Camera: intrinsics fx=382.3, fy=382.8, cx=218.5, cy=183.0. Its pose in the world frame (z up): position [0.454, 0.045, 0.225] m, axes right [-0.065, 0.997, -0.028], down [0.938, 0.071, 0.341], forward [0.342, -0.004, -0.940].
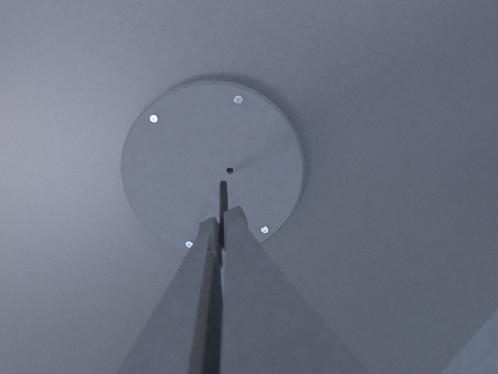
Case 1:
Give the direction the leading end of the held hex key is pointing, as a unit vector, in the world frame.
[0.01, -0.03, -1.00]
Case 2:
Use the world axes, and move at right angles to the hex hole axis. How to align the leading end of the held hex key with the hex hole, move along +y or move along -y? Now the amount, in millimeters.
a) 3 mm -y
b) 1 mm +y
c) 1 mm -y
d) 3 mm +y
d
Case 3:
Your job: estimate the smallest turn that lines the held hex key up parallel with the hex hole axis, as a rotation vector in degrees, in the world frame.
[2, 1, 0]
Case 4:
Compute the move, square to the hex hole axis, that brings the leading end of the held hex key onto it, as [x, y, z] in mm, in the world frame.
[-3.0, 3.4, 0.0]
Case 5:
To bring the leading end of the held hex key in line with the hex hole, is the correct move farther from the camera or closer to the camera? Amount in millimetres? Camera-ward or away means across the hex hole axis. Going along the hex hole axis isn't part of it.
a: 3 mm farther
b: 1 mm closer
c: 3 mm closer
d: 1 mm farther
c
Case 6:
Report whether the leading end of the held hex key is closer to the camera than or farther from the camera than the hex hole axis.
farther
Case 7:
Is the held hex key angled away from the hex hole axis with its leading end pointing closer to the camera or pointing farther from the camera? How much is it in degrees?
farther, 1°
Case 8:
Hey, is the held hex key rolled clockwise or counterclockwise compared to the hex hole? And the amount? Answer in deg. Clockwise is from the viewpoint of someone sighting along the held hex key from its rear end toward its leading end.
Unclear from this view: somewhere between 14° clockwise and 20° counterclockwise. A closer look or another angle would help.
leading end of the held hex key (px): (223, 183)
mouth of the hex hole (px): (229, 170)
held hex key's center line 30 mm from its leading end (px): (223, 204)
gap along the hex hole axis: 14 mm
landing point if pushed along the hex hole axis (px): (223, 175)
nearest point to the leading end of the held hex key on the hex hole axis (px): (229, 178)
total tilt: 2°
